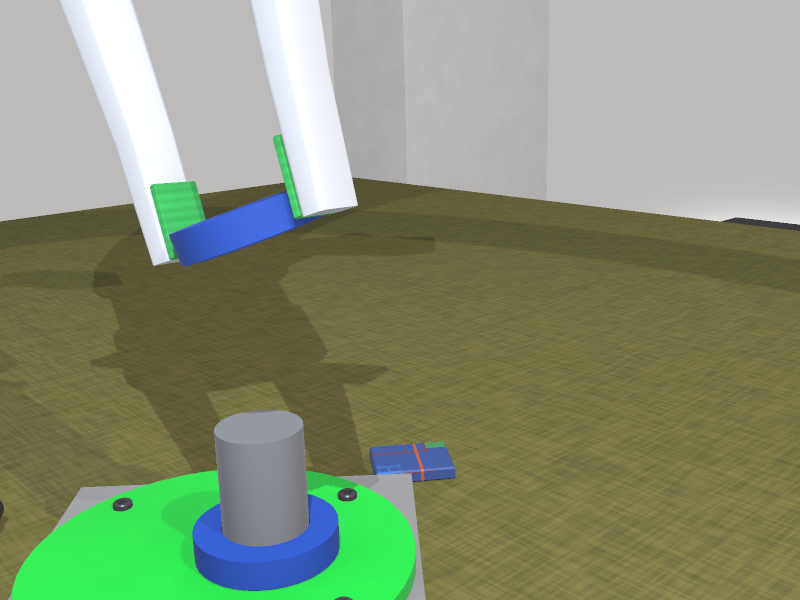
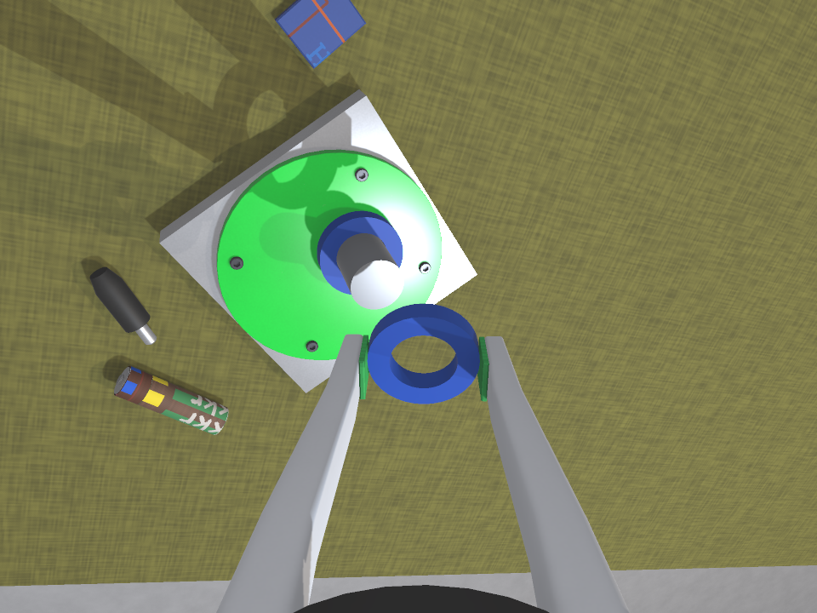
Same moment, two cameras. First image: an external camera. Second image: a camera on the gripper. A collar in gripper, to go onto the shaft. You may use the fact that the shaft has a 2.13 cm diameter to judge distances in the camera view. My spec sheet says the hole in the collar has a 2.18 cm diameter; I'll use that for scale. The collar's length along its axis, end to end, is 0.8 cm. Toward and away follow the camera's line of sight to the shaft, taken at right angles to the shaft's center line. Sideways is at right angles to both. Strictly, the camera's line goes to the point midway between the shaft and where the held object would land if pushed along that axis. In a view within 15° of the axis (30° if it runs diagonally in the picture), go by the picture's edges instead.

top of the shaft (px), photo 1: (258, 426)
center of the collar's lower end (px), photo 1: (257, 238)
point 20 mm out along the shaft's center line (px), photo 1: (253, 347)
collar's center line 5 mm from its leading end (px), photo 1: (249, 217)
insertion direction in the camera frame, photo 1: [0.03, 0.97, 0.26]
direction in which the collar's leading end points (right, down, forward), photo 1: [0.34, 0.93, 0.17]
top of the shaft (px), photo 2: (377, 285)
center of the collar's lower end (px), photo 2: (423, 347)
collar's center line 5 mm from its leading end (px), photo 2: (423, 357)
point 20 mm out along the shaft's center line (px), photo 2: (391, 310)
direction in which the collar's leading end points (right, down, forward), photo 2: [0.02, -0.57, 0.82]
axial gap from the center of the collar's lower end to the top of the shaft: 46 mm
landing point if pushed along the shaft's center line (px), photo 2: (386, 284)
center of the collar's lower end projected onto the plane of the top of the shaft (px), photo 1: (270, 428)
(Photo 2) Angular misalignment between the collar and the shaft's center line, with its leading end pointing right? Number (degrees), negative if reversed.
18
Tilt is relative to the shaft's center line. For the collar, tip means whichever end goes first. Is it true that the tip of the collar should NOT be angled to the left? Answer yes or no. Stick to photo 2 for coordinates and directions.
no
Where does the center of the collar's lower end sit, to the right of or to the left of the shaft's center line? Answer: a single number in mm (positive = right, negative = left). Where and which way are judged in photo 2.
3
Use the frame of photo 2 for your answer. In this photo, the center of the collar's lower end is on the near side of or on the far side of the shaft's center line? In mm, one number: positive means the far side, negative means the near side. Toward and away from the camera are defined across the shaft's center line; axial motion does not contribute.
2
